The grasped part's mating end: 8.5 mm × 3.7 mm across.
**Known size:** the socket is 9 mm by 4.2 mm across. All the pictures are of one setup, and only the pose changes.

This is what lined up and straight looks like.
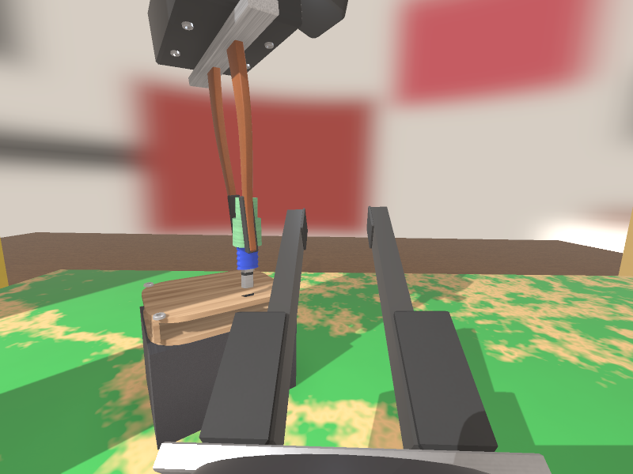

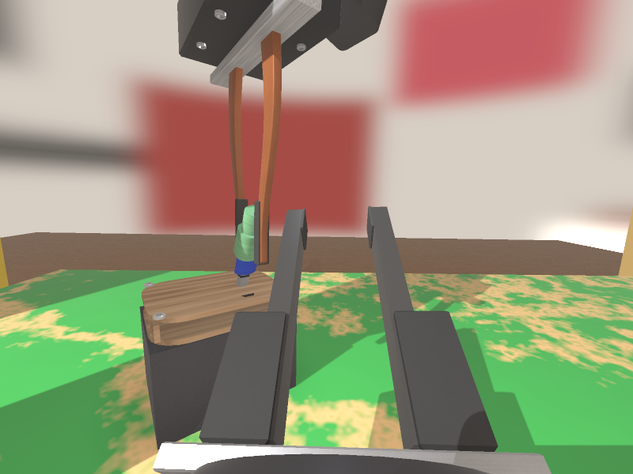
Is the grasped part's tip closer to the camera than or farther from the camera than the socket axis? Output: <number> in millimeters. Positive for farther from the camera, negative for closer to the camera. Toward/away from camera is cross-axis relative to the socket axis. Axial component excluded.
2.5
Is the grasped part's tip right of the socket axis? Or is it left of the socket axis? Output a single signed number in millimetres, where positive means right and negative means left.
-3.8
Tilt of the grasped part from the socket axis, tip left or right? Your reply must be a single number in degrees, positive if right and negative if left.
-9
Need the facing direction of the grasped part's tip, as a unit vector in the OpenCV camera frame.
[-0.28, 0.79, 0.55]

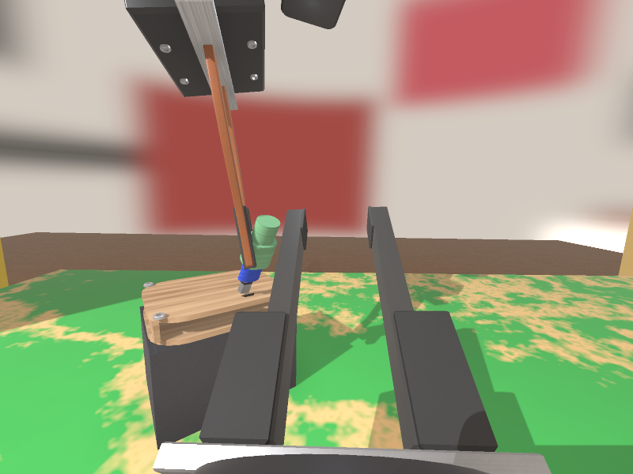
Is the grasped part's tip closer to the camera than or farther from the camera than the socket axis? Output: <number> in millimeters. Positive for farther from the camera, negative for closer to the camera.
1.4
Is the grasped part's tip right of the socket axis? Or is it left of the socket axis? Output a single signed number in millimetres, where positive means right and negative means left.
-2.9
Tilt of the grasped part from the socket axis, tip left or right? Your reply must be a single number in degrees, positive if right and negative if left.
-14
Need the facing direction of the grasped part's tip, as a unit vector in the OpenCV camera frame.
[-0.37, 0.77, 0.53]

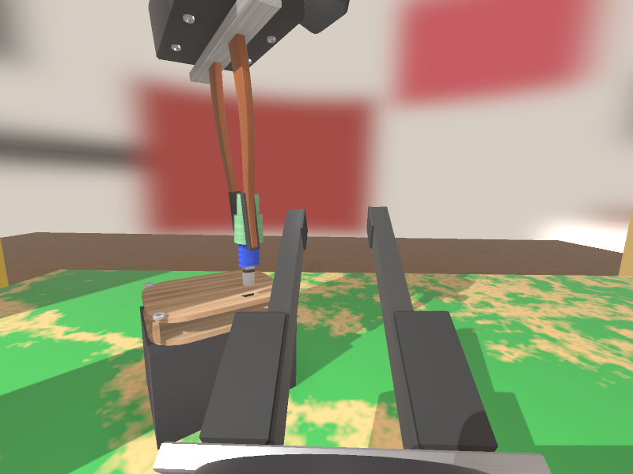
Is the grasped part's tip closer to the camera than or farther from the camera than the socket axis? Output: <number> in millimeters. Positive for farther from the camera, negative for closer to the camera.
-1.5
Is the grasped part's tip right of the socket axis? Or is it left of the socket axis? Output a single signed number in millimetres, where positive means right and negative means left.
0.9
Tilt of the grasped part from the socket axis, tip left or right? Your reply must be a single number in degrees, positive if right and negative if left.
0
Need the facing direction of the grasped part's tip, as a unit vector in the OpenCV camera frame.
[-0.02, 0.99, 0.16]

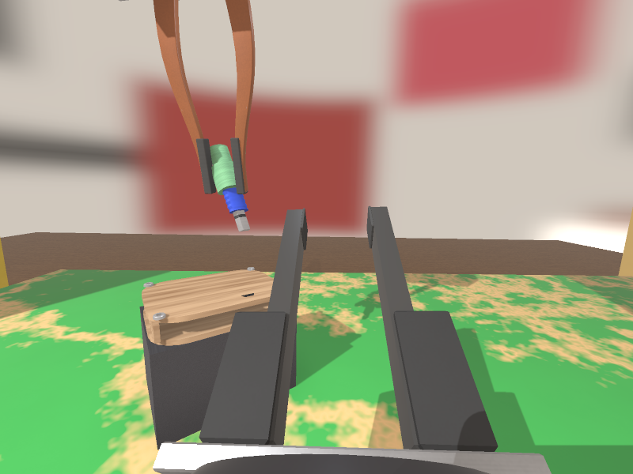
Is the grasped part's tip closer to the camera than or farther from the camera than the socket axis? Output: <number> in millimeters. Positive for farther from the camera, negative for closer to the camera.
4.0
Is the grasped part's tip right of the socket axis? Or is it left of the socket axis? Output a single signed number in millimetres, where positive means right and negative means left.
-1.0
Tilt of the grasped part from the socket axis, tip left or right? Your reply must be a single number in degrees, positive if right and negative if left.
17
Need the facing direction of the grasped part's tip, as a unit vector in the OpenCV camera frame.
[0.34, 0.93, -0.10]

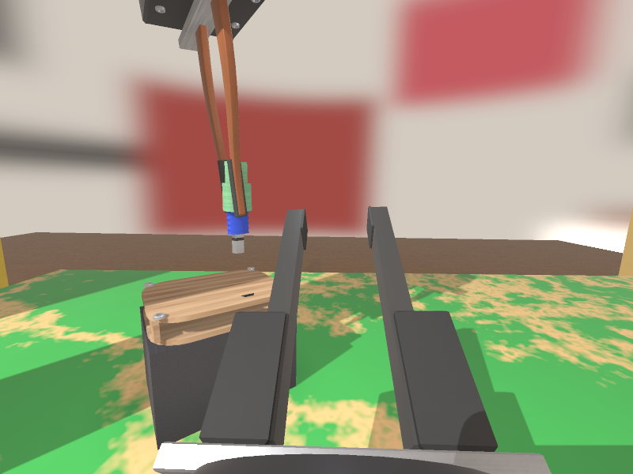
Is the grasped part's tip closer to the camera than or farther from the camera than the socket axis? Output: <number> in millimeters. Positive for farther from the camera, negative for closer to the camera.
7.9
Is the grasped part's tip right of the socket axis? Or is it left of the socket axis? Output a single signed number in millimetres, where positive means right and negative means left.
-5.5
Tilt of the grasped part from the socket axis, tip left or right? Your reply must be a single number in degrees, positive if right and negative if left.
1
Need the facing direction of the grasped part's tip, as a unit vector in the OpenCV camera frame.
[-0.02, 0.98, 0.22]

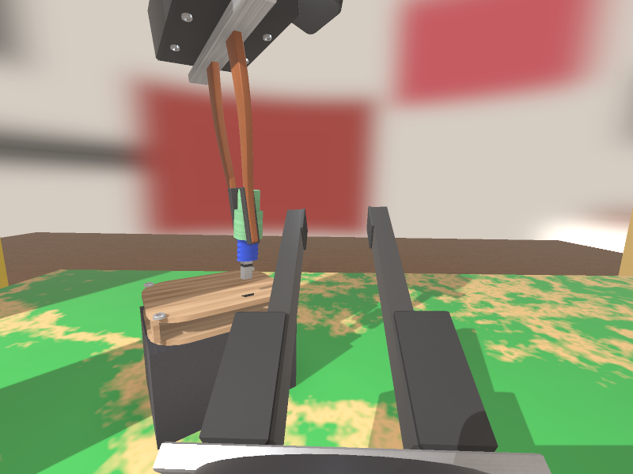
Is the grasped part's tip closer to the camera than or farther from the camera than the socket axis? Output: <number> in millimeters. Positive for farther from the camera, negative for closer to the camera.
3.9
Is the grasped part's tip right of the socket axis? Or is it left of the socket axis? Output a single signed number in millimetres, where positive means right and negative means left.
-0.7
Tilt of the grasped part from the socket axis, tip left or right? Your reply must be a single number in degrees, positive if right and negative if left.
-2
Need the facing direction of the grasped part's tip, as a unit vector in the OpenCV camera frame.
[-0.08, 0.97, 0.23]

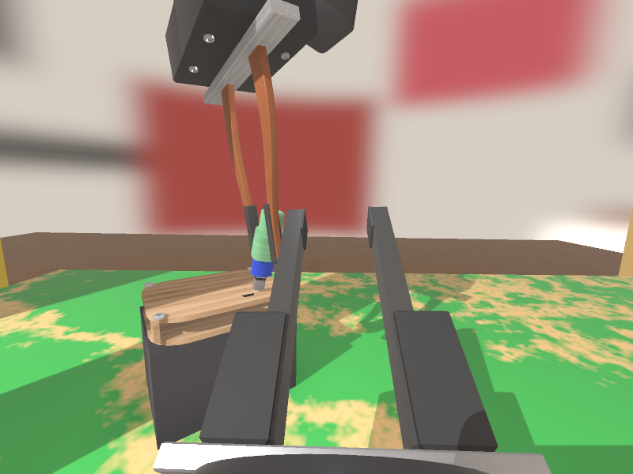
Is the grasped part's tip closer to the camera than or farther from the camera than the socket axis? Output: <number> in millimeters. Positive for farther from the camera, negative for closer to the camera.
6.2
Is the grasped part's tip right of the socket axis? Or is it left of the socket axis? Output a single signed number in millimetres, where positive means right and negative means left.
6.9
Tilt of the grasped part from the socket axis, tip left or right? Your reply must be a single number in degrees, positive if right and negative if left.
-8
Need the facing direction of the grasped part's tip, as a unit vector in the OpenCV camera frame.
[-0.24, 0.85, 0.47]
